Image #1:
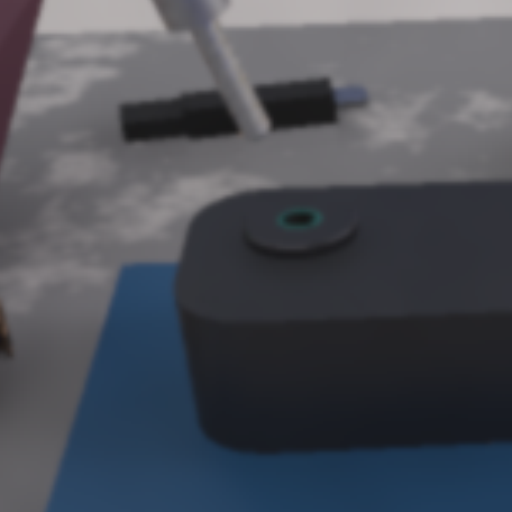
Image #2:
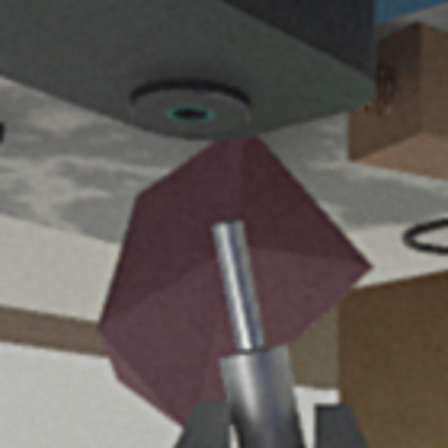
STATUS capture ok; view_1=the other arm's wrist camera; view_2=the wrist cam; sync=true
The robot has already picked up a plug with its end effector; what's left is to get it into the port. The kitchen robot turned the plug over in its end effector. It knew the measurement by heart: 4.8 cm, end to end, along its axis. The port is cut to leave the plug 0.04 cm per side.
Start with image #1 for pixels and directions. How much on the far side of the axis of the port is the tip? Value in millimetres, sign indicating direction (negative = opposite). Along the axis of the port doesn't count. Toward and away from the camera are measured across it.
-4
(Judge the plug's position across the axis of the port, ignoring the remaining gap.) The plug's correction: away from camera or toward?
Away from the camera.
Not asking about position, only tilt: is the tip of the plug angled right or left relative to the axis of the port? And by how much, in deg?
right, 17.7°
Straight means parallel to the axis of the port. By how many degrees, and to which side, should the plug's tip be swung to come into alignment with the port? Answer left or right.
17.7 degrees, left
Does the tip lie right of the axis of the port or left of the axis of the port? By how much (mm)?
left, 4 mm
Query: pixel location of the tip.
(258, 134)
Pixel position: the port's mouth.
(299, 219)
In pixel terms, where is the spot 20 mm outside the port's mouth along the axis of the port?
(282, 87)
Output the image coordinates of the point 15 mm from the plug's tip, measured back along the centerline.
(209, 35)
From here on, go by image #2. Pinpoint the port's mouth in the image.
(190, 114)
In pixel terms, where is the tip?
(226, 220)
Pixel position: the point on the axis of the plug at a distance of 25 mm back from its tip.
(263, 402)
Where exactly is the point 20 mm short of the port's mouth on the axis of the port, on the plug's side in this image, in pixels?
(184, 255)
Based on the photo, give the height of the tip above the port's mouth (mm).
15 mm
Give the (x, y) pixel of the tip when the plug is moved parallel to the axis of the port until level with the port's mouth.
(229, 115)
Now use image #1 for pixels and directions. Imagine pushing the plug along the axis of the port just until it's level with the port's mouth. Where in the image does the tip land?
(272, 233)
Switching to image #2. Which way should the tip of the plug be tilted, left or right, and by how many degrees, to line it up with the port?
Right, 13.2 degrees
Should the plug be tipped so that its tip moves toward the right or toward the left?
Its tip should move toward the right.
